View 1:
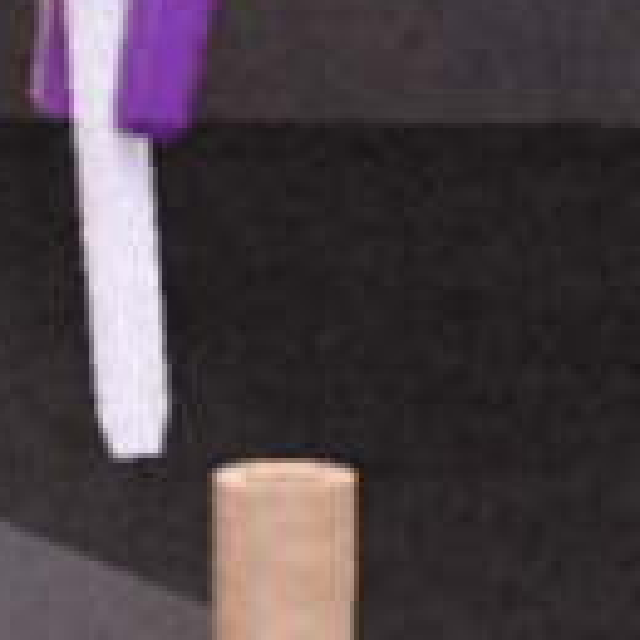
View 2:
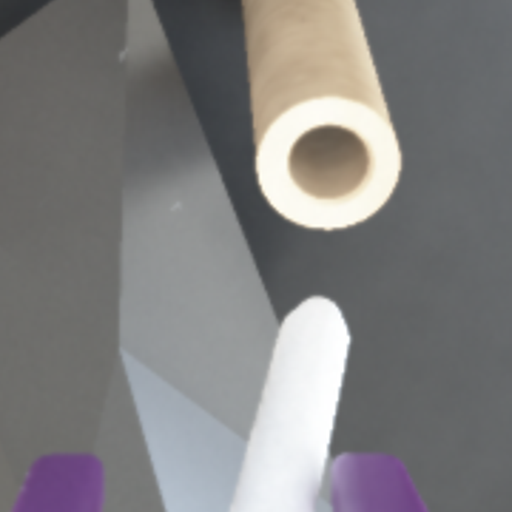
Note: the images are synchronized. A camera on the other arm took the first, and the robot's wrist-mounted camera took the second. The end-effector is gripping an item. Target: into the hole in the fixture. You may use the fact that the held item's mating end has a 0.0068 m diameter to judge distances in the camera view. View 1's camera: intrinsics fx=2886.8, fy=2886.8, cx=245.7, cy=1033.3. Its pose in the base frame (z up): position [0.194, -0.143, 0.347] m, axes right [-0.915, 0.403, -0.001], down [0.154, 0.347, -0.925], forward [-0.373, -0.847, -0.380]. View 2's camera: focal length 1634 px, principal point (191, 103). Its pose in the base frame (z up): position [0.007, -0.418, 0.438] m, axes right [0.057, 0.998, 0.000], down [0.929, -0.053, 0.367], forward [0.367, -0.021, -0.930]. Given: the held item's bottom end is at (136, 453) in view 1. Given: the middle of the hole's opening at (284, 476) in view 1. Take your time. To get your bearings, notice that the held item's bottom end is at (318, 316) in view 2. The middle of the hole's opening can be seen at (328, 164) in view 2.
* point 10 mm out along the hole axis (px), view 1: (285, 376)
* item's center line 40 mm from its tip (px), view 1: (103, 30)
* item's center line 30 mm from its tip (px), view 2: (278, 488)
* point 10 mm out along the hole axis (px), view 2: (336, 207)
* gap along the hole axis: 3 mm
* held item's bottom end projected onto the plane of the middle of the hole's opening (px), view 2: (316, 301)
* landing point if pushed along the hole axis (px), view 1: (136, 485)
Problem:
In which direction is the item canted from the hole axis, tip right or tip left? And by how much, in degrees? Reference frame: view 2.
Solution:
right, 10.6°
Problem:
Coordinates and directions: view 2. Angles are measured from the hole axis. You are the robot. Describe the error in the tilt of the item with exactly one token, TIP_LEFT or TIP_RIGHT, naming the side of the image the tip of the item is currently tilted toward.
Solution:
TIP_RIGHT
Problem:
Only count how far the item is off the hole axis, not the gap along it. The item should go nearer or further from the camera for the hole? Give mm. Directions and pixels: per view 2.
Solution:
Nearer, 15 mm.
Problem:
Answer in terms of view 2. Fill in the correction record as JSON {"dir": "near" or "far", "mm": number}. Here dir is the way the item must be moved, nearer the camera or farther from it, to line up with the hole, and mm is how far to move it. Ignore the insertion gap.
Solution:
{"dir": "near", "mm": 15}
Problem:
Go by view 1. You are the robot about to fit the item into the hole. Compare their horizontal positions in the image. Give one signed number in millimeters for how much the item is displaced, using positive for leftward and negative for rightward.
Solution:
+15 mm
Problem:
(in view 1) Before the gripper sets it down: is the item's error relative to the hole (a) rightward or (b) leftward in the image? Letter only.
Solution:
b
